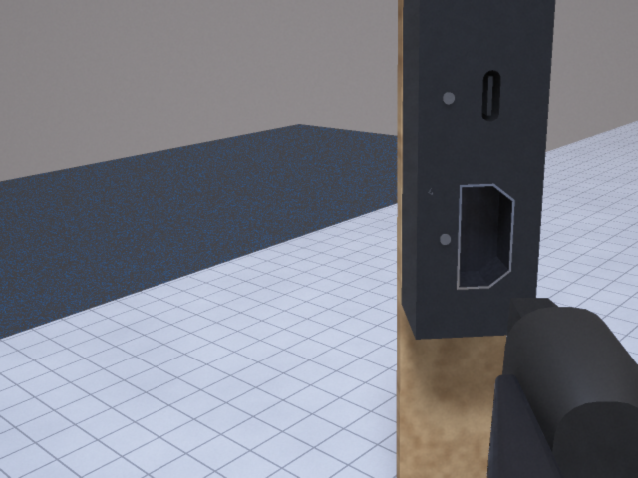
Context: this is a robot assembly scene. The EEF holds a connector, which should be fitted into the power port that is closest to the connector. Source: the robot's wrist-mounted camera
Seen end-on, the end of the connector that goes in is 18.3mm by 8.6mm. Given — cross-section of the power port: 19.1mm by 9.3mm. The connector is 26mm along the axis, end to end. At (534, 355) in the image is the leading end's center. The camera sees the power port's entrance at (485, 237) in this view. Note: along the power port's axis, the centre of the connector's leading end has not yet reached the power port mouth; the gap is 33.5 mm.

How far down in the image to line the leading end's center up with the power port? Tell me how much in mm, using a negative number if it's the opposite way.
-7.0
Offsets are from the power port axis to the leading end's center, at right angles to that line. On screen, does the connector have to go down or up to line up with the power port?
Up
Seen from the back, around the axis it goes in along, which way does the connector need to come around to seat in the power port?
Counterclockwise
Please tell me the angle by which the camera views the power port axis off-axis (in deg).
23°
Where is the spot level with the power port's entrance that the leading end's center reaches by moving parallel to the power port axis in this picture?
(475, 273)
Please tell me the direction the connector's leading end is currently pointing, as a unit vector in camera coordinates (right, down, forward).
[0.01, -0.35, 0.94]
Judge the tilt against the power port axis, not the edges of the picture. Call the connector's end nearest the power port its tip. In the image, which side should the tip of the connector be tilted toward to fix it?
Left
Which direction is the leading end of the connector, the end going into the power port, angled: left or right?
right
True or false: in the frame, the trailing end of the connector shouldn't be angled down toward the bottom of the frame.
True
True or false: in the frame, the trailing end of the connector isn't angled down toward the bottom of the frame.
False
